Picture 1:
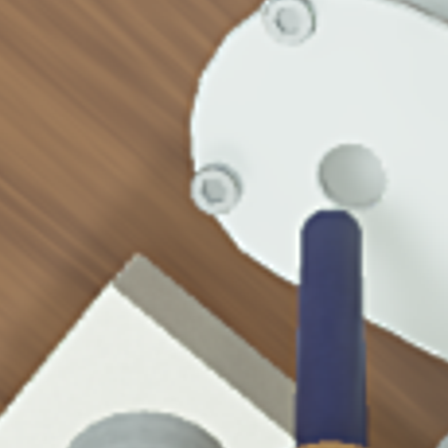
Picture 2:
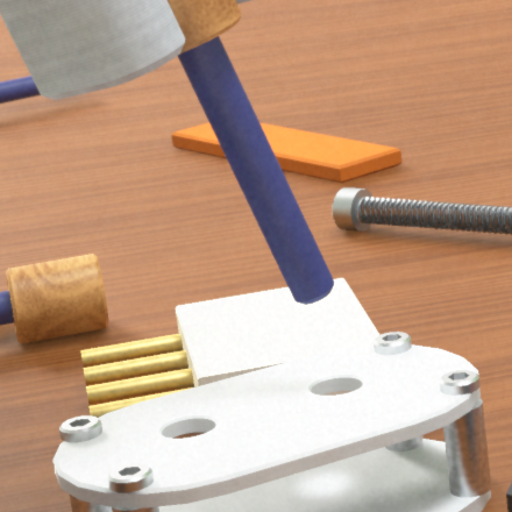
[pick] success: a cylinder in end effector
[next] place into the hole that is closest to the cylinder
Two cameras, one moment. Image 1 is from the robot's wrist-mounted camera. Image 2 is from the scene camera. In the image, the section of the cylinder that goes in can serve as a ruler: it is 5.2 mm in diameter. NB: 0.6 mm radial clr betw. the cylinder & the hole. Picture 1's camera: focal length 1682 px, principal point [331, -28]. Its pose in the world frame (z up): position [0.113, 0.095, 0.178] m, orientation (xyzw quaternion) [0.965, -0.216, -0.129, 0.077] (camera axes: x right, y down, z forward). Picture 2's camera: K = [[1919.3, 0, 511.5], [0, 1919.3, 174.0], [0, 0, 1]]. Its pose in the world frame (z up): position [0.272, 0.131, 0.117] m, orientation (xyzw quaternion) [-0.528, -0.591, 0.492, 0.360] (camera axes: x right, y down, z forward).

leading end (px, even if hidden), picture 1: [331, 229]
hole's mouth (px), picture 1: [351, 177]
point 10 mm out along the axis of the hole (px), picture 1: [327, 214]
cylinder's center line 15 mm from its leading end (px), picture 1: [331, 336]
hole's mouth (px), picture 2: [336, 385]
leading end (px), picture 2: [317, 296]
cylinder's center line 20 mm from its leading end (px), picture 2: [246, 148]
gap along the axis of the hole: 11 mm
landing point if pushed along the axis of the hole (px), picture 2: [328, 385]
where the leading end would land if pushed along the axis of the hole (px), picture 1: [357, 185]
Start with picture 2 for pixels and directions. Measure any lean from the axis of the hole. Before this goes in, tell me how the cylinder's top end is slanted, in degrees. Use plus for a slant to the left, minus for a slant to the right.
+17°
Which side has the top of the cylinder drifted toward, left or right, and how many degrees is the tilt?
Left, 17°
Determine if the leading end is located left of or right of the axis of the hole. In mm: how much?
1 mm left
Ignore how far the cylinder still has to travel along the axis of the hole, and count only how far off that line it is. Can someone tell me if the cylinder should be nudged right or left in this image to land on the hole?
It should be nudged right.
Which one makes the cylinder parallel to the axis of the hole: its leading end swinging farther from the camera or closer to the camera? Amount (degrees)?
0°
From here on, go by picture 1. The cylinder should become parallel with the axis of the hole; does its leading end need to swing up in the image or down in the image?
down
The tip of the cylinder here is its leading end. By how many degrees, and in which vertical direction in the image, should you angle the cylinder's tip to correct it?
12° down
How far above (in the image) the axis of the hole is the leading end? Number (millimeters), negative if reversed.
-1
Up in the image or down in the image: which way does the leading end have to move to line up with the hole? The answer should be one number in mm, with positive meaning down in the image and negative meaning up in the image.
-1
